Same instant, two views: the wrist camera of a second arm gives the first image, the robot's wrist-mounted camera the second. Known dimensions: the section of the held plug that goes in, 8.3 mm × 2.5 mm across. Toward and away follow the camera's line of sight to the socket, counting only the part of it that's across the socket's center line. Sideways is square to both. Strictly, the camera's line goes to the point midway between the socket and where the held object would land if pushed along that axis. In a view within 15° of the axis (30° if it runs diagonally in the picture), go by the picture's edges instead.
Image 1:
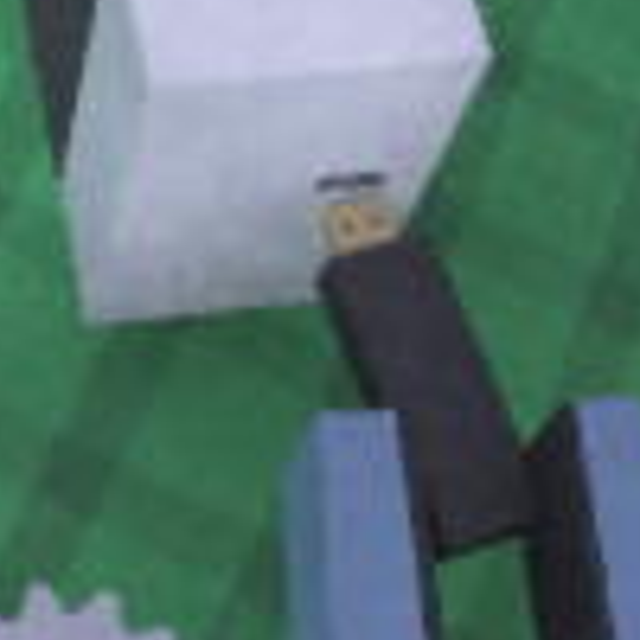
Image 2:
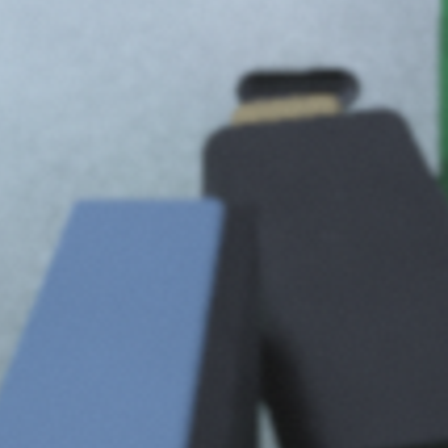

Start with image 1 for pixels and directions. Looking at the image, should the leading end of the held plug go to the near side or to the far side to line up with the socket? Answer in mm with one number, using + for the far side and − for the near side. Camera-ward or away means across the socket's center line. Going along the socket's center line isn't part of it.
0
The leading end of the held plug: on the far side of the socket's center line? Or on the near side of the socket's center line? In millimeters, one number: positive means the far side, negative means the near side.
0
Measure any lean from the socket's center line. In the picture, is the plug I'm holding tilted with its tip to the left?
Yes
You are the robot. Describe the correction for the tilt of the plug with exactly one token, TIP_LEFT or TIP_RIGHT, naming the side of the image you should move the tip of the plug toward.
TIP_RIGHT
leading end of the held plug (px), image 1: (348, 205)
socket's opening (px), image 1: (351, 181)
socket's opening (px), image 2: (298, 89)
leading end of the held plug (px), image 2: (285, 114)
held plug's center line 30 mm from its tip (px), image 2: (381, 351)
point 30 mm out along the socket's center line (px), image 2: (311, 323)
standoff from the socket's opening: 3 mm
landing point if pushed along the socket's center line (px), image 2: (284, 94)
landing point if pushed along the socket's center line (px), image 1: (343, 183)
